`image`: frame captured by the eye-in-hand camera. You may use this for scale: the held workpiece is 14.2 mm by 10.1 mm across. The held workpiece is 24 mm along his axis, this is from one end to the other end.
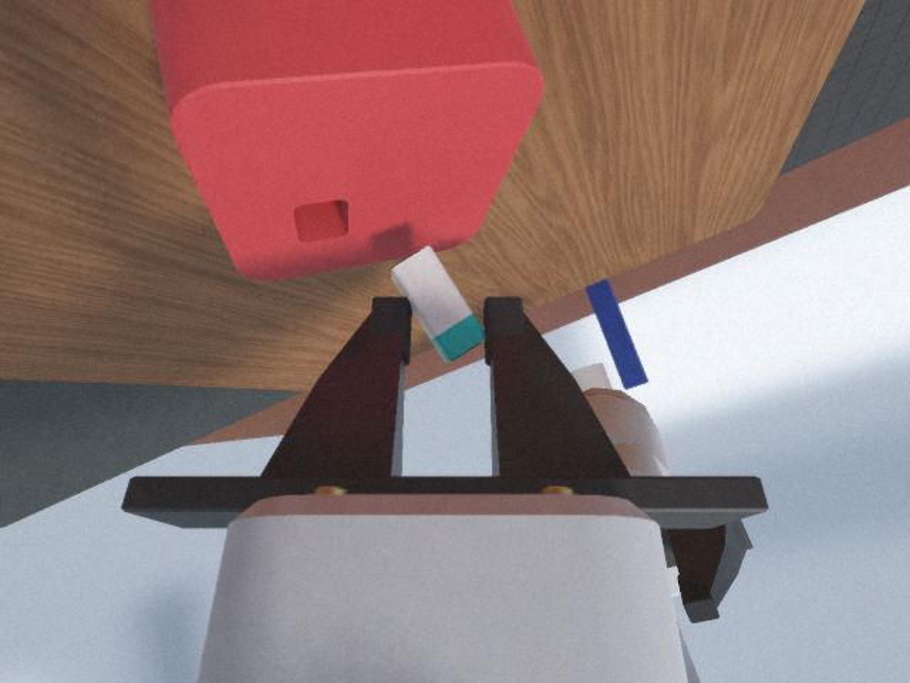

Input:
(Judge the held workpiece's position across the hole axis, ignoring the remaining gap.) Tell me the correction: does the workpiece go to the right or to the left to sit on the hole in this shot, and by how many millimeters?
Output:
To the left, 16.2 millimeters
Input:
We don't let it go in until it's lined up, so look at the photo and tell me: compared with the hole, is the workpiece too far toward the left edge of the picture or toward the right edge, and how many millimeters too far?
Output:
Toward the right edge, 16.2 mm
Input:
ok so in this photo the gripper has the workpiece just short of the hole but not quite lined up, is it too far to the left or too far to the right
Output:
too far to the right
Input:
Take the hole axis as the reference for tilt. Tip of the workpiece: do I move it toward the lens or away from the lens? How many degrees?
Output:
Away from the lens, 13.6°
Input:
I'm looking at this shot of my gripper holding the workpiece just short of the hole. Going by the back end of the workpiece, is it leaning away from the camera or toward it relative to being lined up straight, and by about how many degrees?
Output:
Away from the camera, 13.6°
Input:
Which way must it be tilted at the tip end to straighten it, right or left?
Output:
right
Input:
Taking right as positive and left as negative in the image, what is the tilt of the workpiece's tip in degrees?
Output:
-17.1°
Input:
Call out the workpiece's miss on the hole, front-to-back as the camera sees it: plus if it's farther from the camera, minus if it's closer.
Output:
+8.9 mm
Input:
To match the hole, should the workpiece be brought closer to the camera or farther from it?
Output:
Closer
